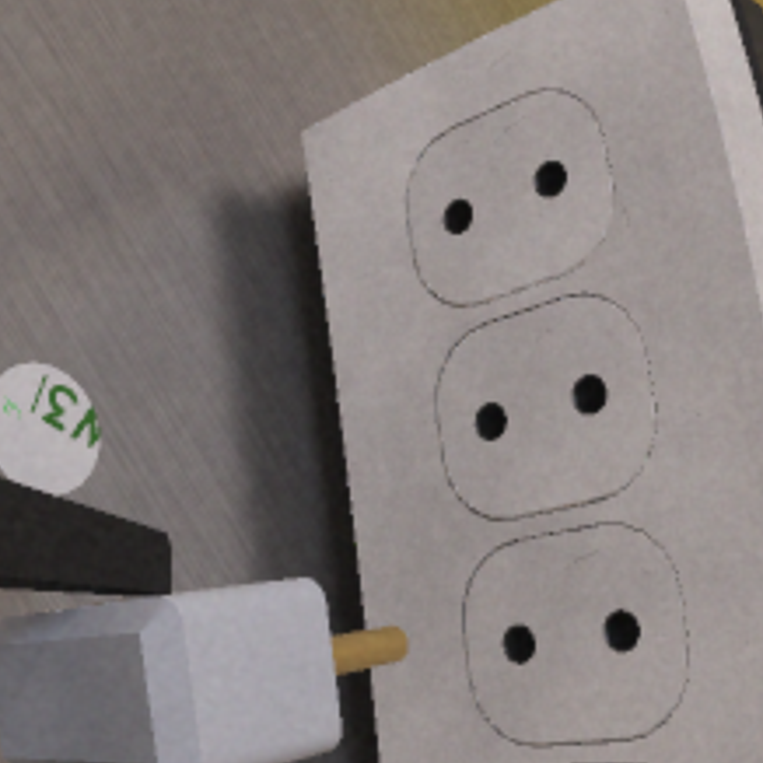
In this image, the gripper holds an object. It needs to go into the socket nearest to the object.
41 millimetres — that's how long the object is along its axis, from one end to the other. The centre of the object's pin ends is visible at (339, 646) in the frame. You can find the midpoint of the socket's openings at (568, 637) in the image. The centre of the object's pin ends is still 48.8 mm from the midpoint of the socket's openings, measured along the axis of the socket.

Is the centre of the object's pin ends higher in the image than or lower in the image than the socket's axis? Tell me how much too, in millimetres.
Higher, 0.8 mm

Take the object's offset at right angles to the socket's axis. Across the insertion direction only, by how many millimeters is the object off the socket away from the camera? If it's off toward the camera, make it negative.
+2.6 mm

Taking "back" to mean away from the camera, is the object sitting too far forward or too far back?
too far back

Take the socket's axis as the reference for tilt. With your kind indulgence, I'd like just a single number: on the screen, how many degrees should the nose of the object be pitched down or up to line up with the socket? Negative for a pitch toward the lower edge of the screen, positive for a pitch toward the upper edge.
-5°

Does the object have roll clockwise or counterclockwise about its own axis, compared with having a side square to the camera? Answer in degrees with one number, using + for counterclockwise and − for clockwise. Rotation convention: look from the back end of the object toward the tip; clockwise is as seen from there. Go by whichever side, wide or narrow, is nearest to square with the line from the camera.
-6

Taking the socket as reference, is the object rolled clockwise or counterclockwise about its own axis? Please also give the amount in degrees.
Clockwise, 4 degrees

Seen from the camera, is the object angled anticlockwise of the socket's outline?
No

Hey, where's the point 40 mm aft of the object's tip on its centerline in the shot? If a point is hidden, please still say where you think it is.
(73, 699)

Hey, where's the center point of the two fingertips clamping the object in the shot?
(160, 688)

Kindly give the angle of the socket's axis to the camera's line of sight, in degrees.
32 degrees

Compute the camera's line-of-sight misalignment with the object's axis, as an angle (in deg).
44 degrees

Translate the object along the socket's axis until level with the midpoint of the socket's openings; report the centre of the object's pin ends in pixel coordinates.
(554, 633)

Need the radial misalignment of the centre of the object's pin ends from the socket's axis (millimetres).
2.8 mm
